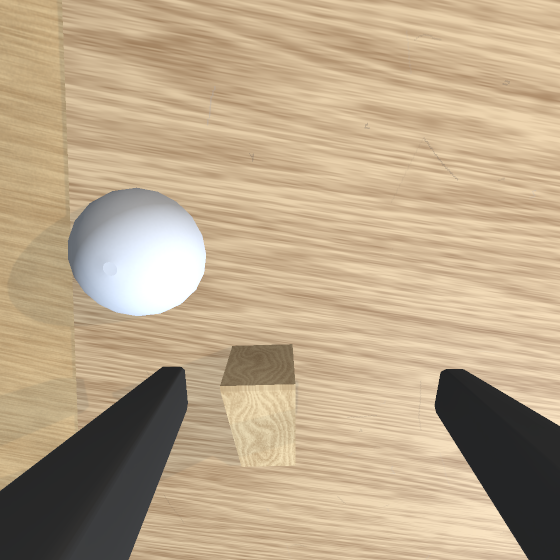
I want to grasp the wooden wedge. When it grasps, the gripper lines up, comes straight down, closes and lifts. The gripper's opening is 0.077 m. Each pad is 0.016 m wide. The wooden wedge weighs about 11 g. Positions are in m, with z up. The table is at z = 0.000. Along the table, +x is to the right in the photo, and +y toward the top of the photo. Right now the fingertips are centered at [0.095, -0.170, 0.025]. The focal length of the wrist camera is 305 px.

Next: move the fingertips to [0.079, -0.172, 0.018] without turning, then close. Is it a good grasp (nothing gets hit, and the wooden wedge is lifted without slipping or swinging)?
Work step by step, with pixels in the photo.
Open fingertips: [145, 380] and [377, 382]
Their height above the table: 0.018 m
Way in: clear.
The fingers overlap it by 0.007 m from their tips.
Width at the pads: 0.022 m
Once gripped, the pads press on it head-on.
Weight: about 11 g
Center of mass: [263, 405], 0.017 m horizontally from the middle of where it's gripped
The pads can hold that.
Answer: Yes
